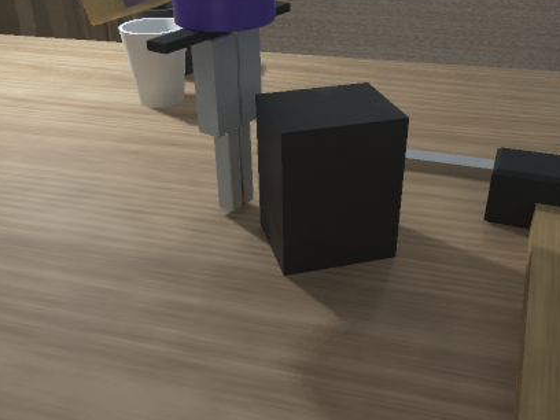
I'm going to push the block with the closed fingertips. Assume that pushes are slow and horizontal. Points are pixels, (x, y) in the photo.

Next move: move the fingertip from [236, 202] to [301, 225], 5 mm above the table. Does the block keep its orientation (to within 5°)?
No
